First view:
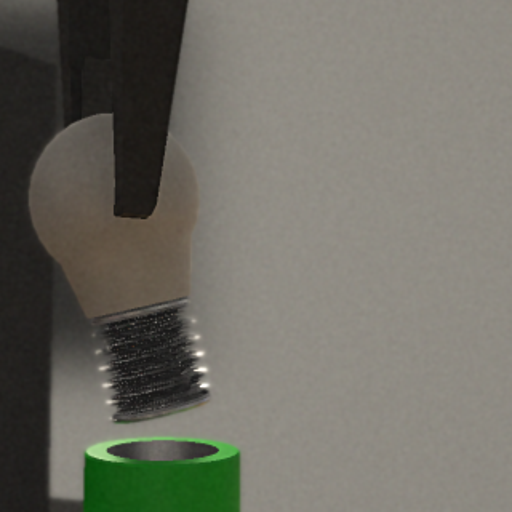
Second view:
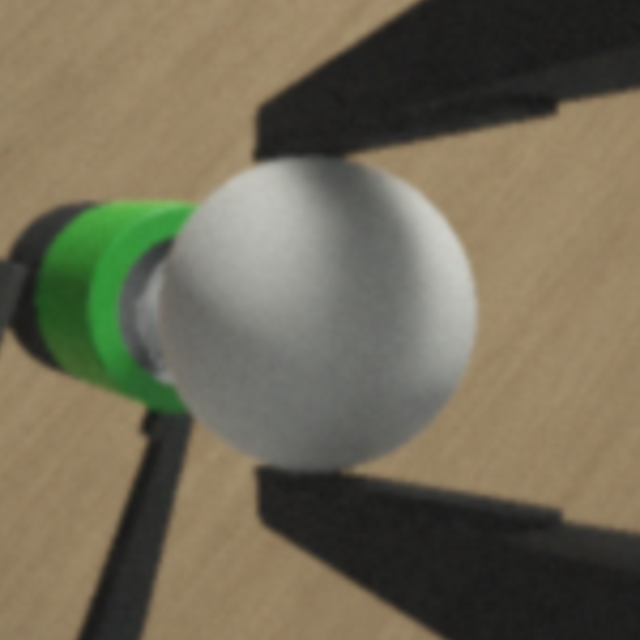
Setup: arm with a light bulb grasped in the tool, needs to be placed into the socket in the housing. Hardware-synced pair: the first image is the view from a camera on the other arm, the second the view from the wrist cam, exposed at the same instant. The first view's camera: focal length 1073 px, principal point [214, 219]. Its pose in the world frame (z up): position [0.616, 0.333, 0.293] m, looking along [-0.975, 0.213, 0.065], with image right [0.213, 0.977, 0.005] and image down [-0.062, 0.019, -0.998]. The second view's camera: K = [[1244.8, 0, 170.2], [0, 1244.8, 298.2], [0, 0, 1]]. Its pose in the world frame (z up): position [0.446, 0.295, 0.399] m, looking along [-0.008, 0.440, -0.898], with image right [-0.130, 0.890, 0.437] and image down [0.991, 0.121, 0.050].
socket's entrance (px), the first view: [162, 449]
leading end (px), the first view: [162, 411]
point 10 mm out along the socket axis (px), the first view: [163, 386]
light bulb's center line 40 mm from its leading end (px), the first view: [108, 166]
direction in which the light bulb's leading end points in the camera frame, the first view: [0.22, 0.97, -0.05]
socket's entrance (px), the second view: [186, 309]
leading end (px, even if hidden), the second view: [209, 315]
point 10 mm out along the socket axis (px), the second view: [226, 316]
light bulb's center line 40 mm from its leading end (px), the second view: [335, 313]
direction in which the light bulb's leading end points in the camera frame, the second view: [-0.23, 0.02, 0.97]
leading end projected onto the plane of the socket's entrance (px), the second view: [185, 311]
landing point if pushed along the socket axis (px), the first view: [162, 450]

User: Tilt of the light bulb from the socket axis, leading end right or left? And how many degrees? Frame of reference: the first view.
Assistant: right, 13.0°

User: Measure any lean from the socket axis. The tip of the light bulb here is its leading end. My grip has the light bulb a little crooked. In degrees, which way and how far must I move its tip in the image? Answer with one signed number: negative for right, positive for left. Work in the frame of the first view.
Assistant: 13.0°
